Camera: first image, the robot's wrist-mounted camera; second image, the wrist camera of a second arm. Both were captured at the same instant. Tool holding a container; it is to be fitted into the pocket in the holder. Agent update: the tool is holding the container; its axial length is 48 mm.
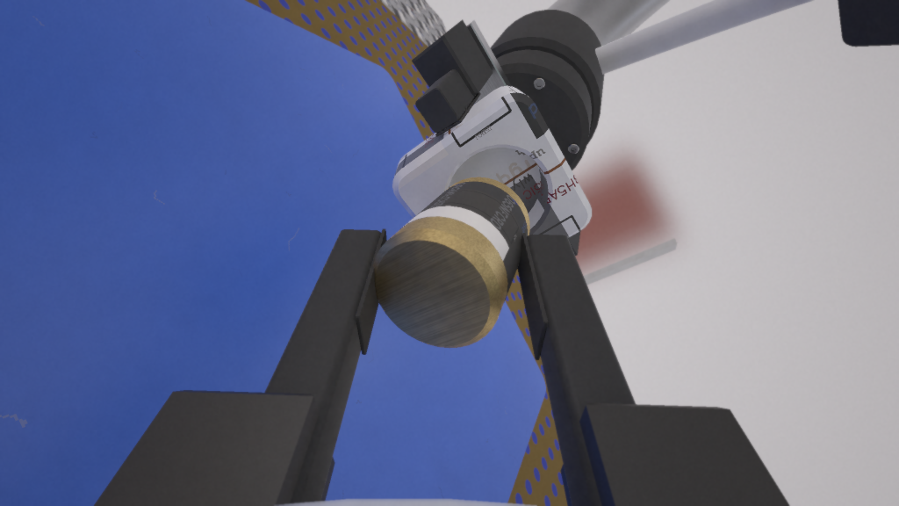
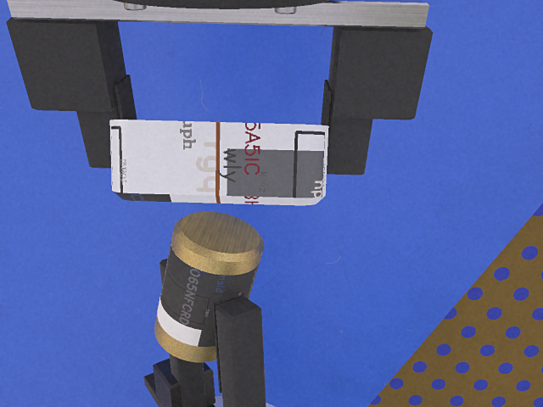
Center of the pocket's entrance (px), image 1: (498, 199)
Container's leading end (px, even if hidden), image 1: (482, 223)
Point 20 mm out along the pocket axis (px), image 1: (506, 222)
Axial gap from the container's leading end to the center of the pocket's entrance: 15 mm
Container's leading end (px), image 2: (221, 230)
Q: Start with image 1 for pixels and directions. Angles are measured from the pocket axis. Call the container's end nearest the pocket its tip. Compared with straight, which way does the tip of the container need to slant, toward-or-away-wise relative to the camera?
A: Toward the camera
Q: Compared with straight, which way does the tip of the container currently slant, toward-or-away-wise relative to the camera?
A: Away from the camera
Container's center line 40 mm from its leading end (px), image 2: (199, 318)
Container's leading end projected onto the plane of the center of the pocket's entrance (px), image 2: (221, 189)
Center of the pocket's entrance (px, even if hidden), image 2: (224, 192)
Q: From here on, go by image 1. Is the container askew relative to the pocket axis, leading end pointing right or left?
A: Right
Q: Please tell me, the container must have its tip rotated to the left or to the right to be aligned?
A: To the left.
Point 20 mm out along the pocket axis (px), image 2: (224, 251)
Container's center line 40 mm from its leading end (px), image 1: (442, 279)
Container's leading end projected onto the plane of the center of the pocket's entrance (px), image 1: (478, 206)
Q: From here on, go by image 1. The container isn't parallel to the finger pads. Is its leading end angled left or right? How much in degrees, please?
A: Right, 18°
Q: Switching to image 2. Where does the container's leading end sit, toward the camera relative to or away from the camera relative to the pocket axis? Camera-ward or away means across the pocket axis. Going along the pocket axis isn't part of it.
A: Away
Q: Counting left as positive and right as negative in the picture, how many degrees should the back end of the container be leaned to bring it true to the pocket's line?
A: -12°
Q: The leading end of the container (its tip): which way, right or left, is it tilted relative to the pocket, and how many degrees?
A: Right, 12°
